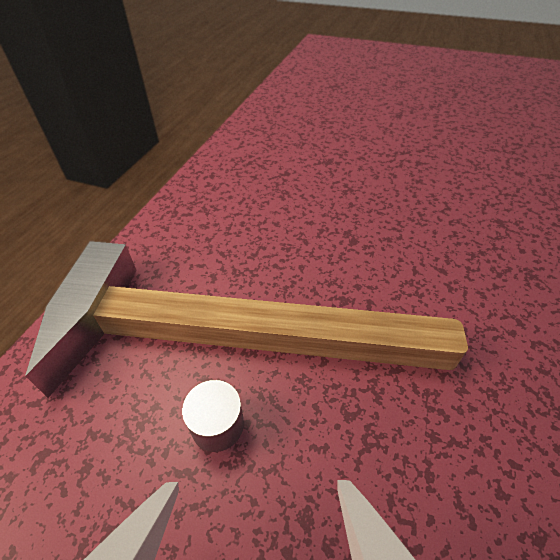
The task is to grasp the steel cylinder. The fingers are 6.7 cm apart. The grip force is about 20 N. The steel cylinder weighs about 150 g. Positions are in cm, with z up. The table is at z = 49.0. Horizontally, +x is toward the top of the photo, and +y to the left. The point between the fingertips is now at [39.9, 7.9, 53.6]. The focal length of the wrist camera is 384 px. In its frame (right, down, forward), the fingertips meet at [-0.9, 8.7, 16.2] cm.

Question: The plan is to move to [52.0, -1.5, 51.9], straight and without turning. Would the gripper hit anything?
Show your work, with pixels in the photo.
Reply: Path of the gripper's tip: [258, 485] to [409, 291]
Height above the table: 4.6 cm to 2.9 cm
Nothing is in the way.
Answer: No

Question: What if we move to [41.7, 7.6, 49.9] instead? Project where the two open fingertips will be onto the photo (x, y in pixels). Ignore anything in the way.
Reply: [206, 468] and [334, 466]

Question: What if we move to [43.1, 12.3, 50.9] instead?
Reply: [118, 433] and [244, 432]

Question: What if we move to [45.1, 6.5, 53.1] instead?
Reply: [226, 379] and [355, 378]

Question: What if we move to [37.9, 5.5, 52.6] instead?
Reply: [234, 547] and [399, 545]

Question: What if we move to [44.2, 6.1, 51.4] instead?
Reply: [235, 409] and [360, 408]

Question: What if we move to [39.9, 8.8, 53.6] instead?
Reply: [158, 486] and [316, 484]

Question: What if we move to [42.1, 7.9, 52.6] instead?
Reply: [190, 442] and [330, 441]

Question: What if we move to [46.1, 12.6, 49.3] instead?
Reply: [134, 394] and [244, 392]
